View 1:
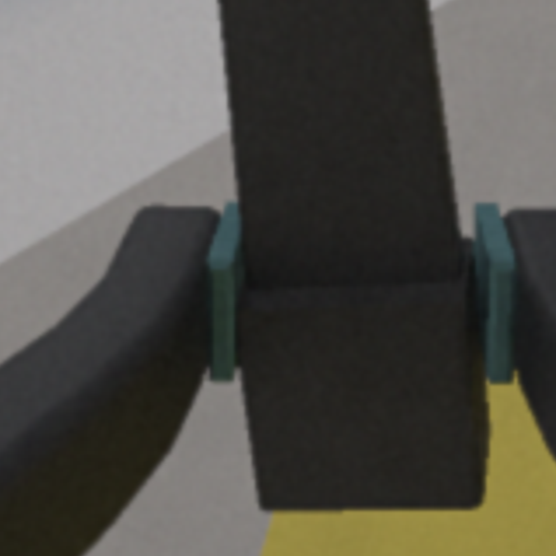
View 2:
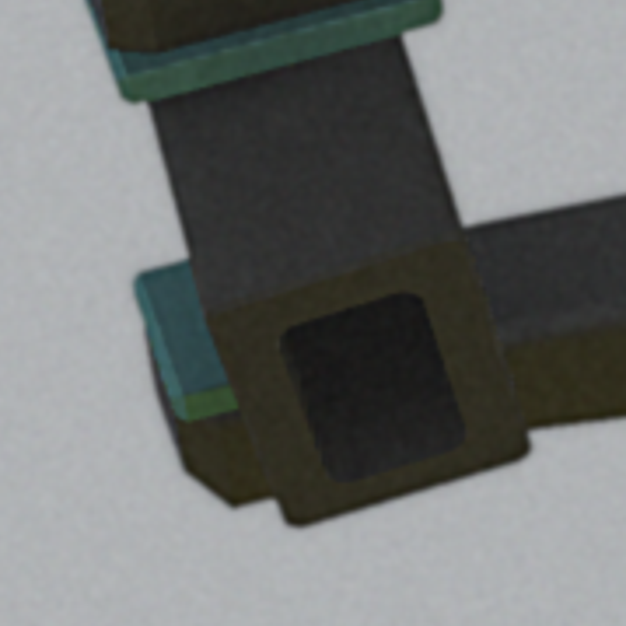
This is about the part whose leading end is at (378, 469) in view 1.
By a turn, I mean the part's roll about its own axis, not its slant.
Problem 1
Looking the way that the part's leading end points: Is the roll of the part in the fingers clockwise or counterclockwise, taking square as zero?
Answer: Clockwise
